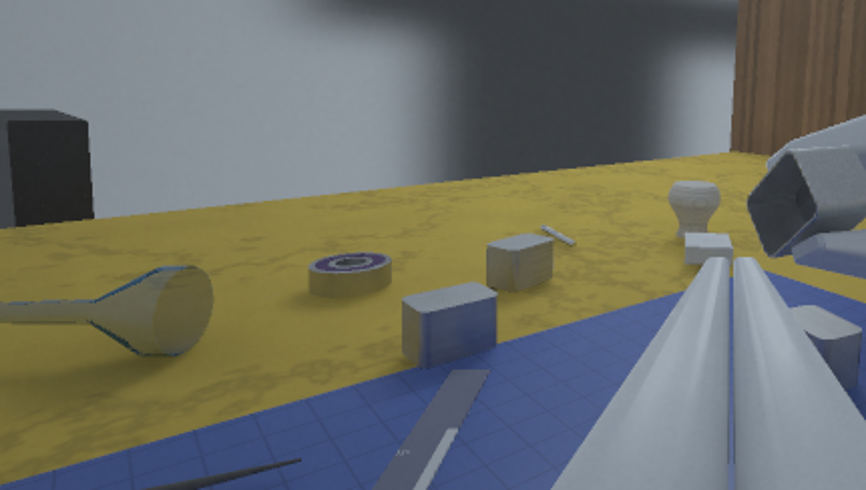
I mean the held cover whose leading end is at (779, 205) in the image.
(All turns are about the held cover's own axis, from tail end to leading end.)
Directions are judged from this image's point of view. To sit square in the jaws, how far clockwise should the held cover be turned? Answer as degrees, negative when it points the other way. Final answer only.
8
